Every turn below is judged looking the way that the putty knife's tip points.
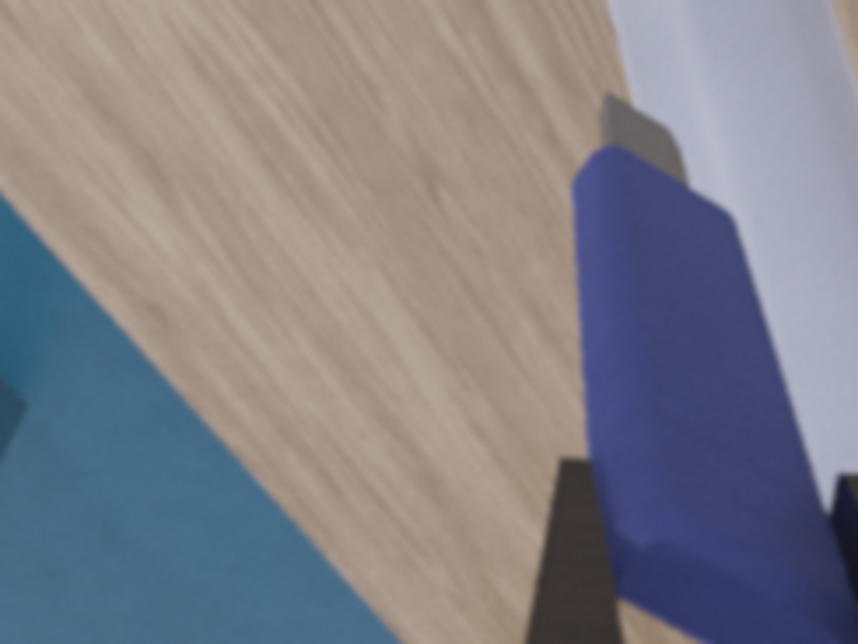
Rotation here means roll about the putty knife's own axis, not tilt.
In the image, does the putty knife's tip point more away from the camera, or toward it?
away
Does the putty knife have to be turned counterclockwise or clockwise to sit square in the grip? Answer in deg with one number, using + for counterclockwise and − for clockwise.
28
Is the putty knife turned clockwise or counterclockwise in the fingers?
clockwise
